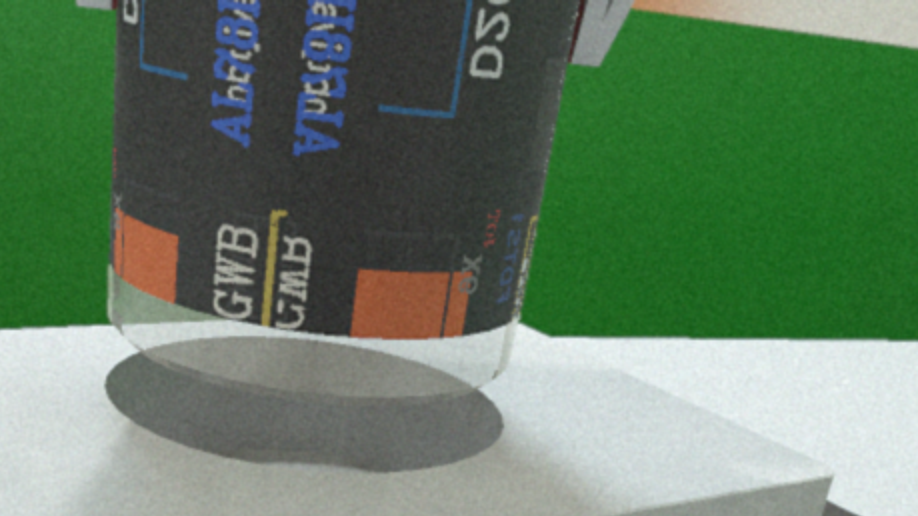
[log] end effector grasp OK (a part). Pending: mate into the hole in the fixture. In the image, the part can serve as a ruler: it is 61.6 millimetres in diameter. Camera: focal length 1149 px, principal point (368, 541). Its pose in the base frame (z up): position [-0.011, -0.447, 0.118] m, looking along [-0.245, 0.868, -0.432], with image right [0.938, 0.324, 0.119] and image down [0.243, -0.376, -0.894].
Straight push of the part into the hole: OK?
Yes. It's lined up and straight, so slide it straight in.

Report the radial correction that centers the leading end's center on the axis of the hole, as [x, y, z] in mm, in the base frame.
[0.3, -0.1, 0.0]

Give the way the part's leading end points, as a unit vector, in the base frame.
[-0.01, 0.01, -1.00]

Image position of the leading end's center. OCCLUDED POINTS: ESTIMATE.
(311, 339)

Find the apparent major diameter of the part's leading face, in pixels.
376 px

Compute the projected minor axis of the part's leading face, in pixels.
108 px

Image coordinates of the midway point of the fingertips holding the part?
(345, 29)

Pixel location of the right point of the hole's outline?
(502, 416)

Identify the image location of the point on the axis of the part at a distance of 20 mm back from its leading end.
(325, 208)

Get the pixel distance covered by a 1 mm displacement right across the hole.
6.3

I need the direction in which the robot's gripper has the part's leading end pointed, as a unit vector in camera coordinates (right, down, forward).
[-0.13, 0.89, 0.44]

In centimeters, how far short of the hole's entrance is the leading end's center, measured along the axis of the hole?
0.89 cm

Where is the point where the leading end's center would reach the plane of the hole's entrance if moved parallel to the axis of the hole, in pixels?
(306, 394)

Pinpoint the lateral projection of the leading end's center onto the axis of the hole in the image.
(312, 340)
